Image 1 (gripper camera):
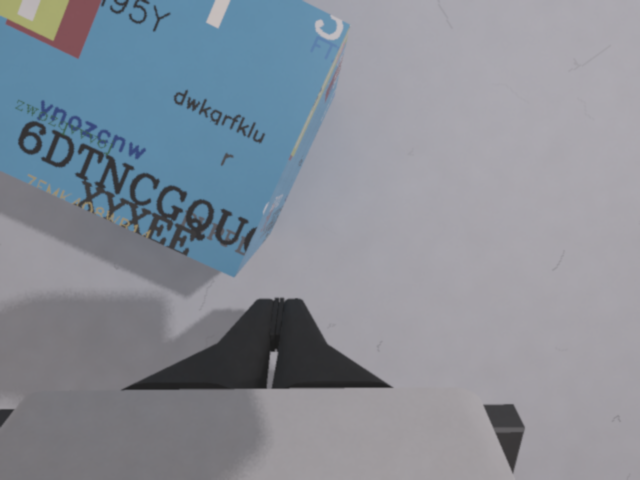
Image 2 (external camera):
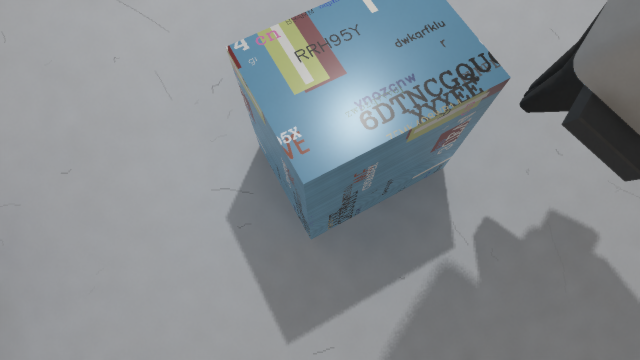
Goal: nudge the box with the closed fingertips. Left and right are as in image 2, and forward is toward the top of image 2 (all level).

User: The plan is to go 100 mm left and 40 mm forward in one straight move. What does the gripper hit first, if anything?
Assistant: The box
